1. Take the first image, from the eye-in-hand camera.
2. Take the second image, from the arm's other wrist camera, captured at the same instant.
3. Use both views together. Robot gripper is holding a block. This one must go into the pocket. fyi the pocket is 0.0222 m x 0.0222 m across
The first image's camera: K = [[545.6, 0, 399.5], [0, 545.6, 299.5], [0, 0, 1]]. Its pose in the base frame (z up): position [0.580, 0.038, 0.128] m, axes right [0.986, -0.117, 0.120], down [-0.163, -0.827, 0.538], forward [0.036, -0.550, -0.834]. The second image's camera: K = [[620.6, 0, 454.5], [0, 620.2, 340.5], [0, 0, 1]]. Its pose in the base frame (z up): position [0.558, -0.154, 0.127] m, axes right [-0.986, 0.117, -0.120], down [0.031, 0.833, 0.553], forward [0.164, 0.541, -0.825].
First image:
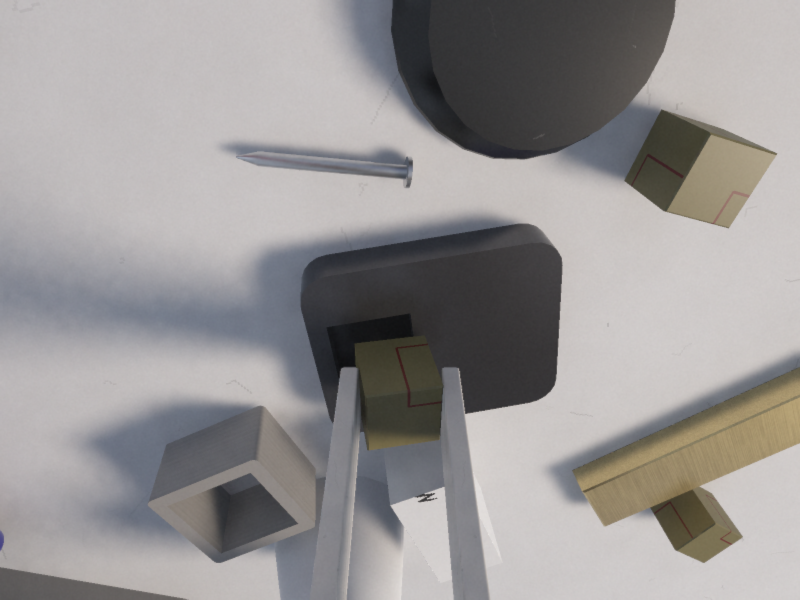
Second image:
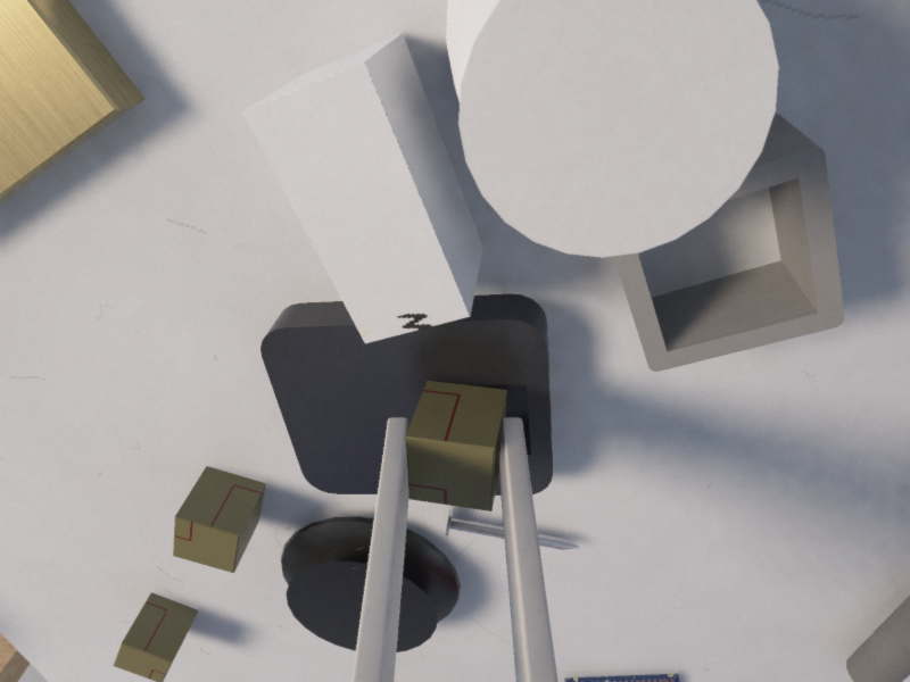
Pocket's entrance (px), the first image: [374, 353]
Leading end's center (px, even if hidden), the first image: [389, 365]
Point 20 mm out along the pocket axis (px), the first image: [381, 404]
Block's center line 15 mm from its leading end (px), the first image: [400, 404]
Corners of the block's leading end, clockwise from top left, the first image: [355, 343], [422, 335], [421, 385], [358, 393]
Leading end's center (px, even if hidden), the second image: [466, 415]
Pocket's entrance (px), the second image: [483, 421]
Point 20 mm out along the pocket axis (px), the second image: [475, 481]
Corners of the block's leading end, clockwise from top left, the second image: [429, 381], [505, 390], [501, 448], [430, 438]
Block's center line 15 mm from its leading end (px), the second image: [454, 458]
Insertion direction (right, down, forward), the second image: [0.12, -0.55, 0.82]
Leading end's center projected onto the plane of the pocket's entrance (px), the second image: [467, 410]
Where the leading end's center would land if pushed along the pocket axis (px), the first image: [389, 361]
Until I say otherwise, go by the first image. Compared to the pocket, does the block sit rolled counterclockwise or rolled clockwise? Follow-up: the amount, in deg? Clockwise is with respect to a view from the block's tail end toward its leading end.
7 deg clockwise
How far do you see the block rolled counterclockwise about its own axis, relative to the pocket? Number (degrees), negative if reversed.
-7
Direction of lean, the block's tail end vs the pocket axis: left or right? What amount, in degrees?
4 deg right
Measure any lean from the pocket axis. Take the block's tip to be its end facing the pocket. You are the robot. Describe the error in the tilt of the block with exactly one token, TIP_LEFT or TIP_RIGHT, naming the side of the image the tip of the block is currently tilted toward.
TIP_LEFT
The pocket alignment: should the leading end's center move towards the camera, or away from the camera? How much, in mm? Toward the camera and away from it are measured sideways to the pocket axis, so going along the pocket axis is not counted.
4 mm towards
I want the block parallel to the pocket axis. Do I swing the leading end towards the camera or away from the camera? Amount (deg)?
1 deg away
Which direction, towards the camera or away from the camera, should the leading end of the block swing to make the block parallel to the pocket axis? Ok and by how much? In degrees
1 deg away
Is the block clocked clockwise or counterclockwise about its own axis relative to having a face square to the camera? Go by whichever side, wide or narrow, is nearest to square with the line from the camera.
Clockwise
